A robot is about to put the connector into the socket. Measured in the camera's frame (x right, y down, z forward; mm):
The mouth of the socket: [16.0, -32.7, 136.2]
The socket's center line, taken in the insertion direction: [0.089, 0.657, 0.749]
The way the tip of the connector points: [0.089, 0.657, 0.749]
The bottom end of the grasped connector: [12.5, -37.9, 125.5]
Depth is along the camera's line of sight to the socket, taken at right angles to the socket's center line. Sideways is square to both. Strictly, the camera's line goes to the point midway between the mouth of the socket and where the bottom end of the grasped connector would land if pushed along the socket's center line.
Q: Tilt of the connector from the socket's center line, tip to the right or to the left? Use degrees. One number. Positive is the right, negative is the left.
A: 0.0
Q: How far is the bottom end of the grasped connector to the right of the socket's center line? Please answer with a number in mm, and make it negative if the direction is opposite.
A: -2.3
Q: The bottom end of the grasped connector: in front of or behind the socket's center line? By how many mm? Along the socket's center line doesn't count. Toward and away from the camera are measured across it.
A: 3.3 mm in front
